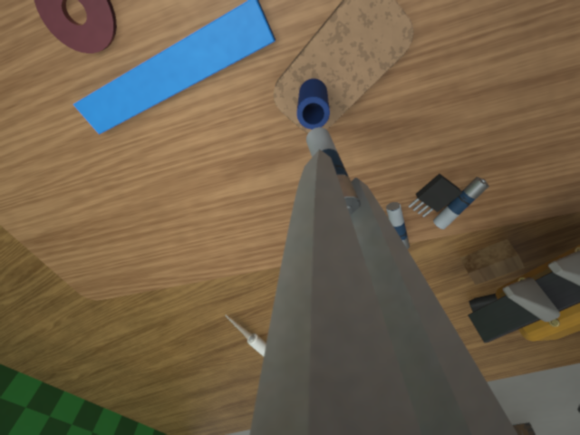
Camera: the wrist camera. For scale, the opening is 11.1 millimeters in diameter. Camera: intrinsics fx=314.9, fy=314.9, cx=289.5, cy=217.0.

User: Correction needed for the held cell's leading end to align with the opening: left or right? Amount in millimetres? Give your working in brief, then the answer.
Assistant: Tip at x=317, y=137, opening at x=313, y=114
Gap along the axis ≈ 25.2 mm
Pushed straight in, it lands at x=317, y=116
Its miss has a component of 3.9 px right
Scale that way ≈ 2.0 px/mm
Offset = 3.9 / 2.0 = 2.0 mm
So: 2.0 mm left
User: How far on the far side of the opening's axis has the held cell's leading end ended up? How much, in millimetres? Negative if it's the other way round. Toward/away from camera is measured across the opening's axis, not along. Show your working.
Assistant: Tip at x=317, y=137, opening at x=313, y=114
Gap along the axis ≈ 25.2 mm
Pushed straight in, it lands at x=317, y=116
Its miss has a component of 2.3 px farther from the camera
Scale that way ≈ 1.96 px/mm
Offset = 2.3 / 1.96 = 1.2 mm
So: 1.2
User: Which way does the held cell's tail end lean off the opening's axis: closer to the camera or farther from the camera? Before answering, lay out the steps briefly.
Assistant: Tip at x=317, y=137
10 mm back along its center line: x=323, y=150
If it were straight, that would be at x=318, y=147
The difference has a component of 3.6 px farther from the camera
At about 2.2 px/mm, that's 3.6 / 2.2 = 1.6 mm
Its tail end leans asin(1.6 / 10) = 9° that way, so its tip points closer to the camera
So: Farther
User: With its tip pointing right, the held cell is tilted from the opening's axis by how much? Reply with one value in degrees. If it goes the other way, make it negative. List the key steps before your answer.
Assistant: Tip at x=317, y=137
10 mm back along its center line: x=323, y=150
If it were straight, that would be at x=318, y=147
The difference has a component of 5.1 px right
At about 2.41 px/mm, that's 5.1 / 2.41 = 2.1 mm
Its tail end leans asin(2.1 / 10) = 12° that way, so its tip points left
So: -12
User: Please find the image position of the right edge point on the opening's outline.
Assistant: x=324, y=113
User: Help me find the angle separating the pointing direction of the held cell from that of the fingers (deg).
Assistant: 16
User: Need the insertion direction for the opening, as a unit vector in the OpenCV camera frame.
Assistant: [0.06, -0.62, 0.78]
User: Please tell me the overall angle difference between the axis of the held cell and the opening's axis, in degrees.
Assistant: 15
